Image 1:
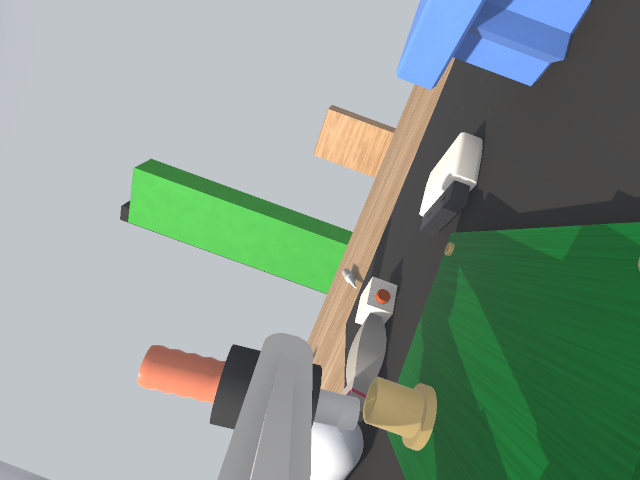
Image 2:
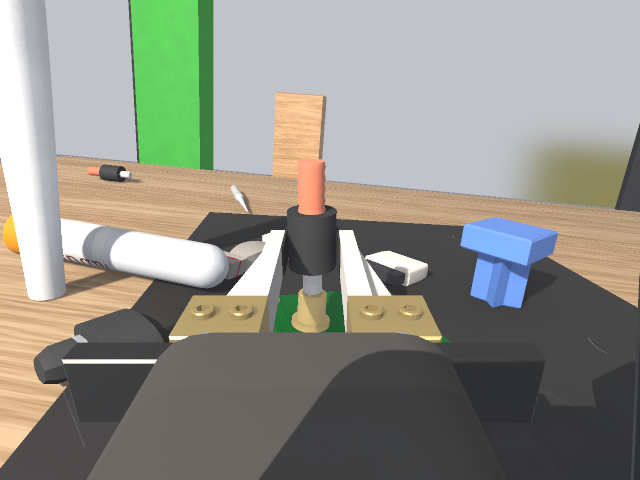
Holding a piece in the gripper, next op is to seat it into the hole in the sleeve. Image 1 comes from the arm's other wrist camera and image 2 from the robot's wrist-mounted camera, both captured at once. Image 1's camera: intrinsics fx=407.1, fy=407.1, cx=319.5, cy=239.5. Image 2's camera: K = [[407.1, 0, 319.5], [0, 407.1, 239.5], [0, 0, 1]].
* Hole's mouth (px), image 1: [370, 398]
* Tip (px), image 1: [355, 414]
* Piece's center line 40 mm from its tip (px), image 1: [182, 373]
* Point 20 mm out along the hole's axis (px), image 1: [292, 371]
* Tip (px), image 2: [312, 290]
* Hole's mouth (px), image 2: [312, 292]
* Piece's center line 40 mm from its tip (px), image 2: [311, 184]
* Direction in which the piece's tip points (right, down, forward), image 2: [0.00, 0.93, 0.36]
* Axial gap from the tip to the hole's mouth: 3.6 mm
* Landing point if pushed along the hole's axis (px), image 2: [311, 299]
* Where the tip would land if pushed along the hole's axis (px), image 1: [370, 419]
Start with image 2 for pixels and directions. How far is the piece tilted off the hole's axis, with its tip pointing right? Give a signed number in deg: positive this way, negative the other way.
4
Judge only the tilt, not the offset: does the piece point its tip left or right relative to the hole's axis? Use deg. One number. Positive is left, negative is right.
-4
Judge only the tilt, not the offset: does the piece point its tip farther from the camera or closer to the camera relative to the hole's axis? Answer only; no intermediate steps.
Farther
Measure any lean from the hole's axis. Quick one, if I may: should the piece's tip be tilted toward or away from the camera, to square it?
Toward
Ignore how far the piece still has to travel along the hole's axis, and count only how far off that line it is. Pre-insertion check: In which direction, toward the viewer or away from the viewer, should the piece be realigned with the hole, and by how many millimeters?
Away from the viewer, 6.6 mm
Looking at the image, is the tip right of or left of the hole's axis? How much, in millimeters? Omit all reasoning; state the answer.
Left, 0.2 mm
